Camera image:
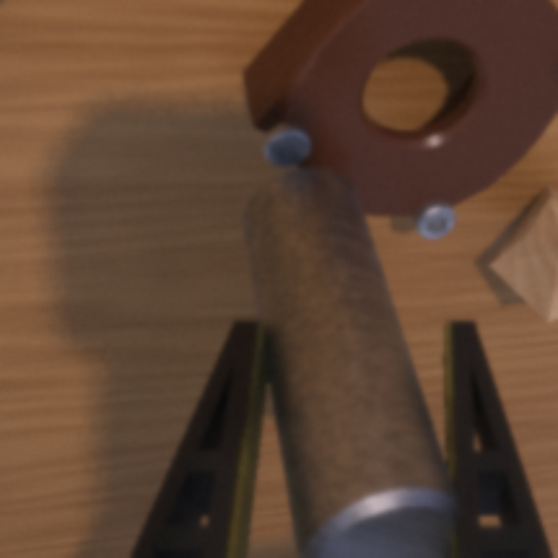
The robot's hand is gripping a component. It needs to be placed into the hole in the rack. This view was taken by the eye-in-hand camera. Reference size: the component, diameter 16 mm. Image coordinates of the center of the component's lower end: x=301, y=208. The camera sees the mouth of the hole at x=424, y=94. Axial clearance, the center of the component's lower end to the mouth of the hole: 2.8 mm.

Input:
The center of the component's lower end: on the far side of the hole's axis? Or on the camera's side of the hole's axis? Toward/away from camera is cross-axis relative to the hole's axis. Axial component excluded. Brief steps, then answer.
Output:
Tip at x=301, y=208, hole at x=424, y=94
Gap along the axis ≈ 2.8 mm
Pushed straight in, it lands at x=297, y=195
Its miss has a component of 47.6 px away from the camera
Scale that way ≈ 5.53 px/mm
Offset = 47.6 / 5.53 = 8.6 mm
Answer: Far side
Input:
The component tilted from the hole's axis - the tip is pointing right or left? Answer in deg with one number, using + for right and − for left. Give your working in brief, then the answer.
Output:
Tip at x=301, y=208
30 mm back along its center line: x=347, y=400
If it were straight, that would be at x=347, y=400
The difference has a component of 0.0 px right
At about 9.38 px/mm, that's 0.0 / 9.38 = 0.0 mm
Its tail end leans asin(0.0 / 30) = 0° that way
Answer: 0
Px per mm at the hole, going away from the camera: 5.7
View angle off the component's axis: 44 degrees
